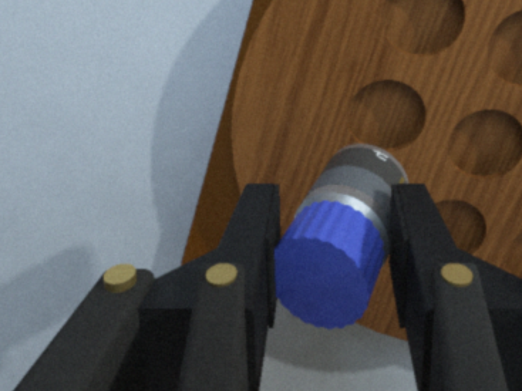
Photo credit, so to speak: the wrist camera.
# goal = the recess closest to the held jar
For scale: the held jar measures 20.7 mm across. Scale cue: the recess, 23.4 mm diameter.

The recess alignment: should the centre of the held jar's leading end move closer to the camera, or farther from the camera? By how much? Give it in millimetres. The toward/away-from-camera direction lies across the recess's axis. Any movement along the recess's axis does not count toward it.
1.3 mm closer
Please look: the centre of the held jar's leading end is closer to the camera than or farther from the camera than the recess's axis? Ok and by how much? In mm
1.3 mm farther
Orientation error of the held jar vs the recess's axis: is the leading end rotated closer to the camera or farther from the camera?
farther
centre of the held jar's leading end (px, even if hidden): [368, 178]
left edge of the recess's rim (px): [347, 123]
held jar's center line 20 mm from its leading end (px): [345, 226]
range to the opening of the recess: 16.5 cm
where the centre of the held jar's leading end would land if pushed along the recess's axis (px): [361, 125]
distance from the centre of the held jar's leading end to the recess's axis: 7.8 mm
